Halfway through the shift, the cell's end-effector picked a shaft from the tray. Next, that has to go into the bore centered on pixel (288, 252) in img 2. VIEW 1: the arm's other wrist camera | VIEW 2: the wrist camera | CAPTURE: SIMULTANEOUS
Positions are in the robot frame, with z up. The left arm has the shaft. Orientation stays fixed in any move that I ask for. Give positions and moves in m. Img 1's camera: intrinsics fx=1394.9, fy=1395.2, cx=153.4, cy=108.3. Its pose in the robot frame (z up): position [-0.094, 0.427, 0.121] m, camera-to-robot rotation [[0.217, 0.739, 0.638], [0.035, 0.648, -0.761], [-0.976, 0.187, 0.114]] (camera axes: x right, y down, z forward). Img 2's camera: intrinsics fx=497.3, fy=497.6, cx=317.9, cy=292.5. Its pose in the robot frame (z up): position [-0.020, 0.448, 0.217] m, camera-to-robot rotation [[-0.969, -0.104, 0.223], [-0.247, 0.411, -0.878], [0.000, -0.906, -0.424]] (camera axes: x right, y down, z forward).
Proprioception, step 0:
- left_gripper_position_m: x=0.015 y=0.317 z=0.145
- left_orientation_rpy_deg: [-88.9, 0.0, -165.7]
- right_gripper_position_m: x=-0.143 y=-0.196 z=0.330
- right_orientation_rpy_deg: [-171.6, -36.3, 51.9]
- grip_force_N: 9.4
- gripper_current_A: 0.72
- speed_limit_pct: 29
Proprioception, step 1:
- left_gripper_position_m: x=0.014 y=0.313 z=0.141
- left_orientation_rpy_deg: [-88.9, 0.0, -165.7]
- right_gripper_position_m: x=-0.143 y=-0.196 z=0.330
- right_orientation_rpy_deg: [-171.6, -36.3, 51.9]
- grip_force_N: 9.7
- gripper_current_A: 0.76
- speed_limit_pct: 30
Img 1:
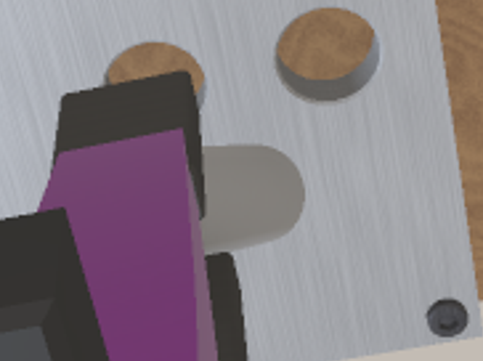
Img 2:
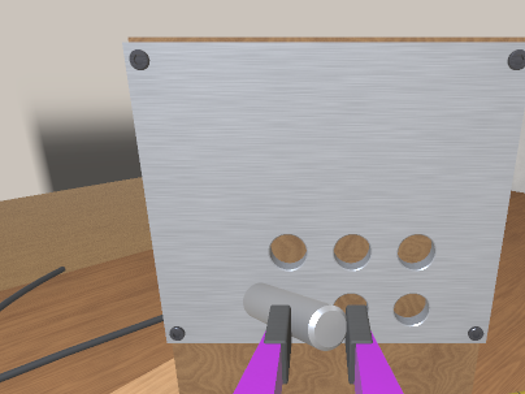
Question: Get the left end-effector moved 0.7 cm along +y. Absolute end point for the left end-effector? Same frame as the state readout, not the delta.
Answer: x=0.014 y=0.320 z=0.141

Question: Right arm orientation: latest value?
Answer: [-171.6, -36.3, 51.9]

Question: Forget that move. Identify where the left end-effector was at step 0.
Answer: x=0.015 y=0.317 z=0.145

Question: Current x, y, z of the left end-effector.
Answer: x=0.014 y=0.313 z=0.141
